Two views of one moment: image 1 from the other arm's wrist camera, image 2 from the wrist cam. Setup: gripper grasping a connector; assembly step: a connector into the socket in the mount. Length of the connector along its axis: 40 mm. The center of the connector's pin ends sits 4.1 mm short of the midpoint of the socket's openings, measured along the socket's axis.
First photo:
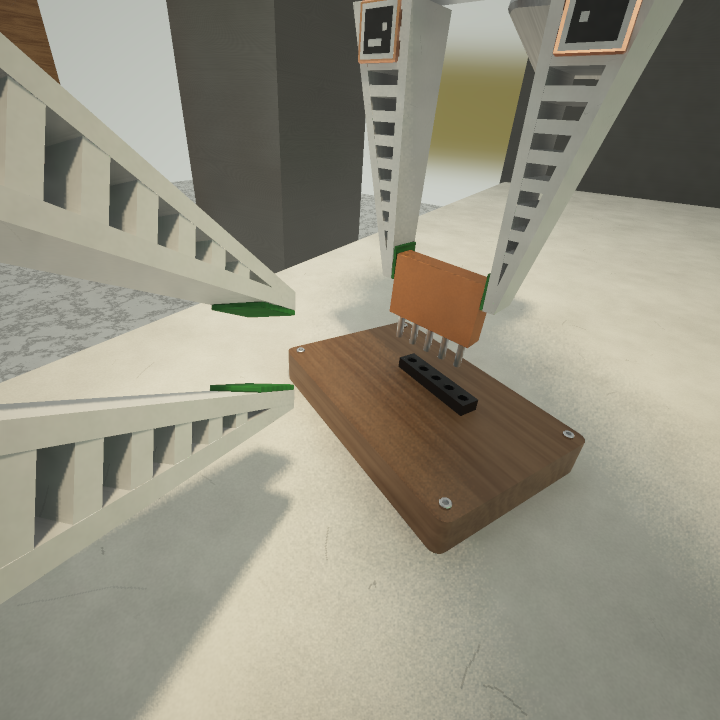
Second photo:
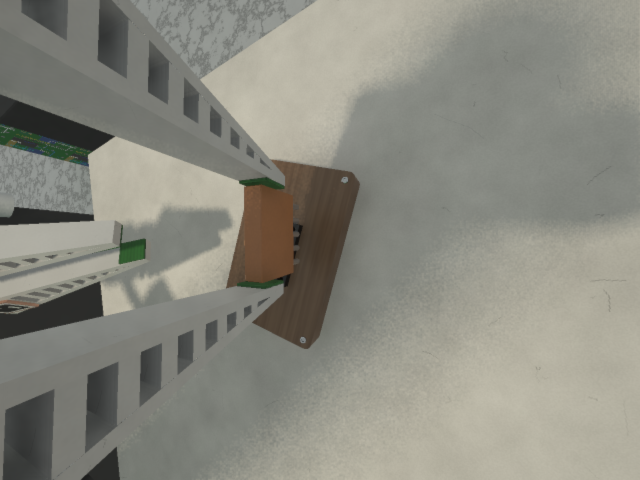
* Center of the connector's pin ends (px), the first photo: (426, 349)
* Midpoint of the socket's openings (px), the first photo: (436, 377)
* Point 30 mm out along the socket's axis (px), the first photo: (448, 313)
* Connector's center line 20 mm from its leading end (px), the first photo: (434, 310)
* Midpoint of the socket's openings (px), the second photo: (285, 254)
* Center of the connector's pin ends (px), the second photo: (297, 234)
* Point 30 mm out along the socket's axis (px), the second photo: (255, 257)
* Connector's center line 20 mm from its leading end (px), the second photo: (278, 234)
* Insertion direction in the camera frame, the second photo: [0.36, 0.02, 0.93]
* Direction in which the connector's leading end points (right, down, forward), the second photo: [0.37, -0.02, 0.93]
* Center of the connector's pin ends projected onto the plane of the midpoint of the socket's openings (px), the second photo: (300, 234)
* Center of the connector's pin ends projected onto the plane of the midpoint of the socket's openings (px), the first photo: (425, 357)

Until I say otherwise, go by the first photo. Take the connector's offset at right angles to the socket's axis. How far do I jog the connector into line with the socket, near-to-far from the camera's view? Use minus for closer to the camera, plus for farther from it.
-15 mm

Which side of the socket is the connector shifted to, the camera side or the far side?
The far side, 15 mm.

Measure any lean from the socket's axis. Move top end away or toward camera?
away

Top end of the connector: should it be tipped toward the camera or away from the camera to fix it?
away

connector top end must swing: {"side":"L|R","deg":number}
{"side":"L","deg":2}

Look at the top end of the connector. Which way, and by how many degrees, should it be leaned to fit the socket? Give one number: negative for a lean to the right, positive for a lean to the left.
+2°

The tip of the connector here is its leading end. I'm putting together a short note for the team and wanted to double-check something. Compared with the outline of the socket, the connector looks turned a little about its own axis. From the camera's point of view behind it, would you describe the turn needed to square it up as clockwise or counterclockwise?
Clockwise

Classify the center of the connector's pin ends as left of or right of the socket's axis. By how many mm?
6 mm left

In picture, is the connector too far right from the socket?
No
